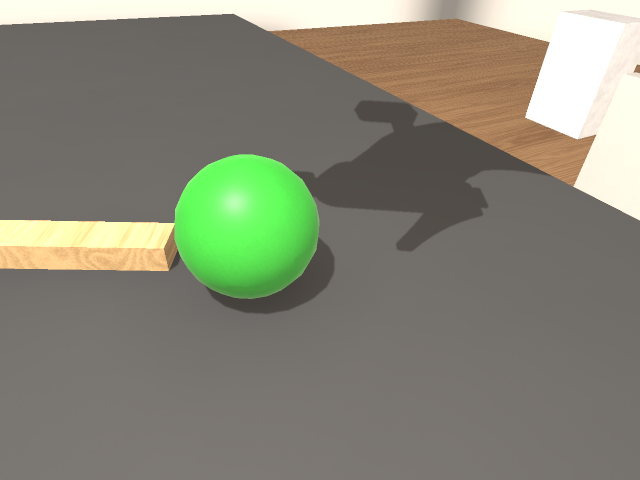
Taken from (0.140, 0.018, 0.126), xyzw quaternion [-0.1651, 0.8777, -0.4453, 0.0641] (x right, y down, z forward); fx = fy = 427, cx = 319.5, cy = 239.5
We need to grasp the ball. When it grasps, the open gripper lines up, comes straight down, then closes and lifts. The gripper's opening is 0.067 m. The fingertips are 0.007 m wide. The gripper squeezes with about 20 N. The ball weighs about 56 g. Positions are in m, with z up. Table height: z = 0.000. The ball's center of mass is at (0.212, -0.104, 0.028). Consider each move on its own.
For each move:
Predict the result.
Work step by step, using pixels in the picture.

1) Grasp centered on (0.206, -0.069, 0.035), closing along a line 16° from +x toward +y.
Open fingertips: (110, 263) and (316, 278)
Their height above the table: 0.035 m
Way in: clear.
Between the pads: nothing. They close 0.005 m to the side of it.
Answer: The fingers miss it, and close on air.

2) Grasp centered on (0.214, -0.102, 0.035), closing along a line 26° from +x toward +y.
Open fingertips: (151, 216) and (327, 212)
Their height above the table: 0.035 m
Way in: clear.
The fingers overlap it by 0.022 m from their tips.
Width at the pads: 0.054 m
Once gripped, the pads press on it about 10° from head-on.
Weight: about 56 g
Center of mass: (248, 226), 0.001 m horizontally from the middle of where it's gripped
The pads can hold that.
Answer: It's held firmly, and lifts cleanly.

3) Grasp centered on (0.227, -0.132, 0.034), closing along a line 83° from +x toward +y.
Open fingertips: (197, 208) and (286, 147)
Their height above the table: 0.034 m
Way in: a finger hits the ball at (196, 177).
Answer: A finger hits the ball on the way in.
